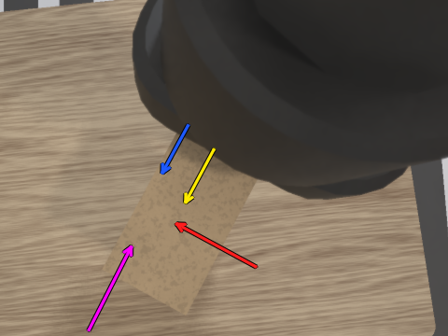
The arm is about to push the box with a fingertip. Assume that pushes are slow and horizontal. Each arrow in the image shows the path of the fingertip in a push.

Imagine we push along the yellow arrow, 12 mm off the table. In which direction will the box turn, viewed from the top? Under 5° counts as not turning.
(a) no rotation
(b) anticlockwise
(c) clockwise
a
